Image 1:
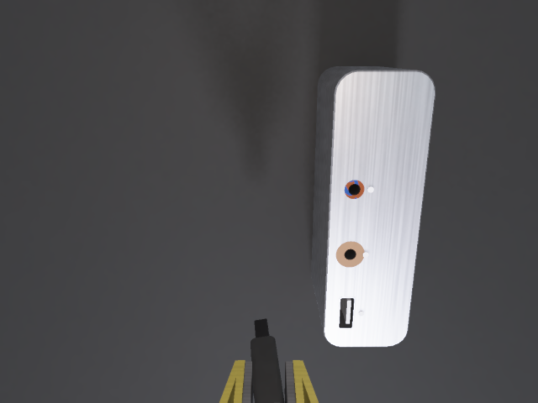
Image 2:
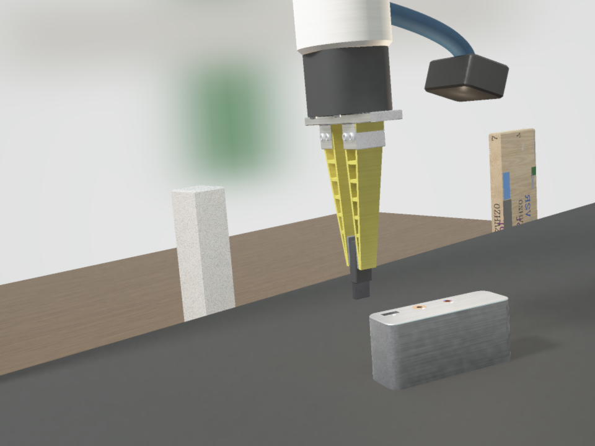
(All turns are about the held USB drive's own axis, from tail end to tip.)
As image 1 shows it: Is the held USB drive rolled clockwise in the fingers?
no

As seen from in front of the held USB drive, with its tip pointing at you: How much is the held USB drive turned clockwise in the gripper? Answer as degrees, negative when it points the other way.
7

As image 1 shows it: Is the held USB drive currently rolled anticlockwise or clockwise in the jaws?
anticlockwise
